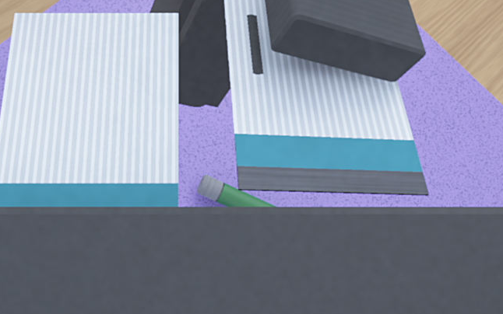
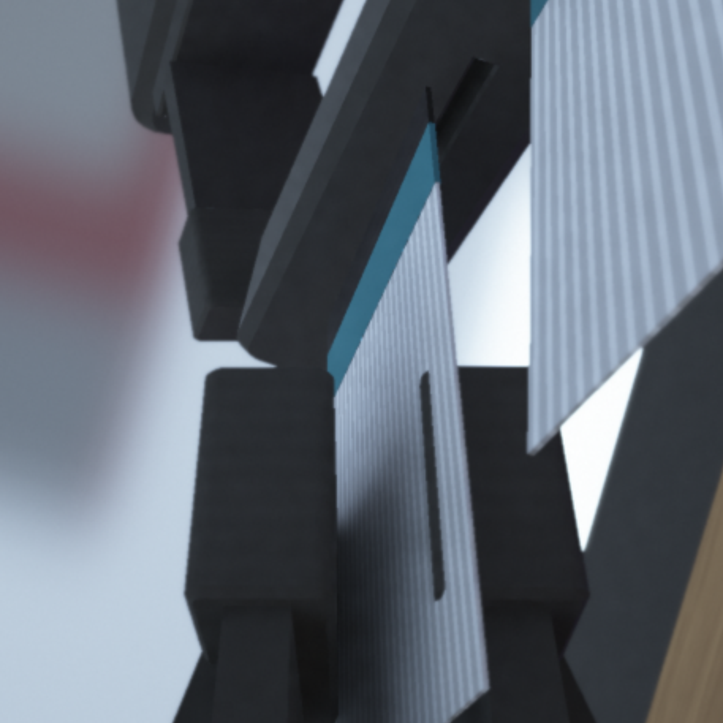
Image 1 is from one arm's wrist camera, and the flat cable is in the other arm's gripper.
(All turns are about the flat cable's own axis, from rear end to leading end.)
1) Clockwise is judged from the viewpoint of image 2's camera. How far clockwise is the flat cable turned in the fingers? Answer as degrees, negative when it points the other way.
15
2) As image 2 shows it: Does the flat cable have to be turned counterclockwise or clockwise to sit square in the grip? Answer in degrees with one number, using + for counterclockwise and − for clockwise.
15
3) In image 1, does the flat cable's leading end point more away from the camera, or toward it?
toward
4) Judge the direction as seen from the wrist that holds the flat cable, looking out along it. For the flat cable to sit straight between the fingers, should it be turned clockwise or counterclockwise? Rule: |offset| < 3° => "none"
counterclockwise
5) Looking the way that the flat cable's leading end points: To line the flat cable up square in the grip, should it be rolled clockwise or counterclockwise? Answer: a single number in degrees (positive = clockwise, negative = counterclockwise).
-15
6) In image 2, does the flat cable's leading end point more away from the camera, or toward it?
away
